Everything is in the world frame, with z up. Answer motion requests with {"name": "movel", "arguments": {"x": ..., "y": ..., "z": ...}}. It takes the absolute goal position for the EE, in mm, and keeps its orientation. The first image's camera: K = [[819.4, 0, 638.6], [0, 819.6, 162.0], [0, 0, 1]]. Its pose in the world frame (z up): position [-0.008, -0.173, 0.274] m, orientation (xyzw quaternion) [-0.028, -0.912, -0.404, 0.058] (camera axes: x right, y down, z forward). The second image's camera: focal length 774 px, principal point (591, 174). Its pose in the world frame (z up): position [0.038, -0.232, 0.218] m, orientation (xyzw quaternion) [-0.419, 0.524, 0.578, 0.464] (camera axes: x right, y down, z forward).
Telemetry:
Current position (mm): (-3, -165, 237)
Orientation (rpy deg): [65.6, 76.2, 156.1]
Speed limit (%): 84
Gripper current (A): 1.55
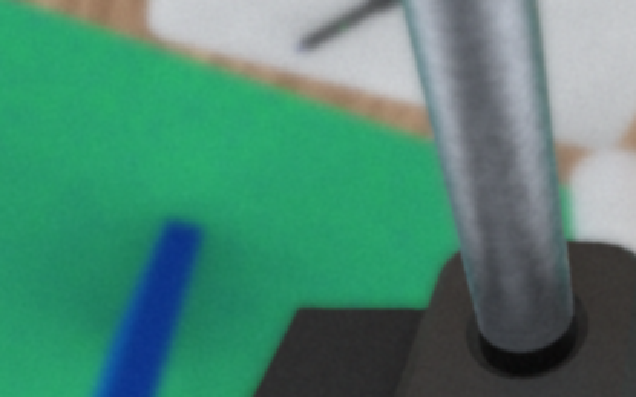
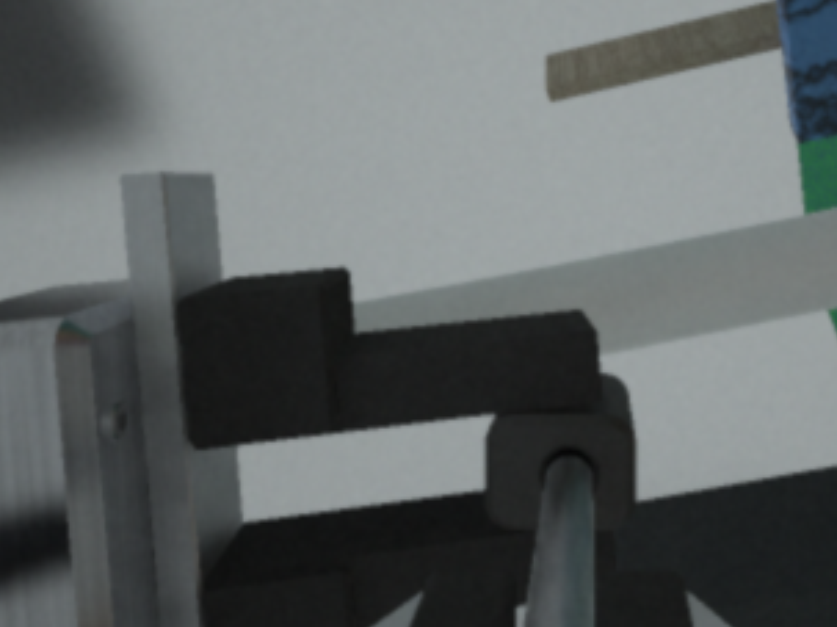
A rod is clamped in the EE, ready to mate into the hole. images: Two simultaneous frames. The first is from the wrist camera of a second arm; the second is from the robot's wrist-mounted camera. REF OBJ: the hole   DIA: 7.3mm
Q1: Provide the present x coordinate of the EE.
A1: -3

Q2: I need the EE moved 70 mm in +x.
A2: {"name": "movel", "arguments": {"x": 67, "y": -165, "z": 237}}
